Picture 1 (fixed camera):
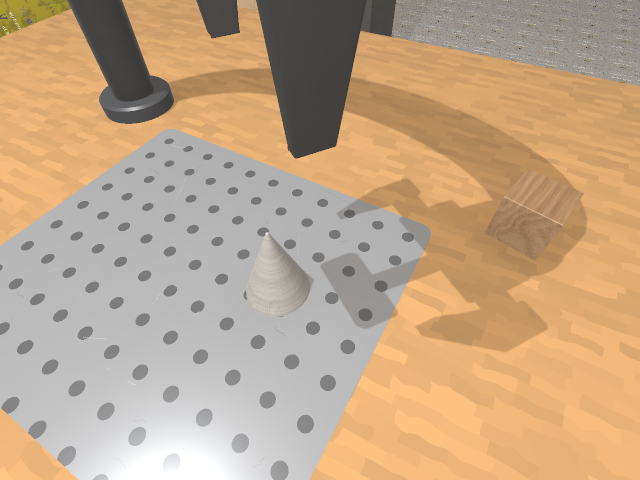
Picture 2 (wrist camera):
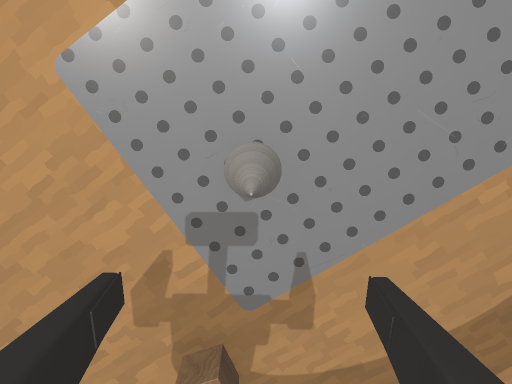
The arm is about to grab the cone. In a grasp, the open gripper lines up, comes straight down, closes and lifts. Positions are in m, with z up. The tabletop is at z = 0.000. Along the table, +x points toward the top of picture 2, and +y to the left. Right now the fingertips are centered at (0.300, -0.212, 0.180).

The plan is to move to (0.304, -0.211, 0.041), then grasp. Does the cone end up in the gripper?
Yes
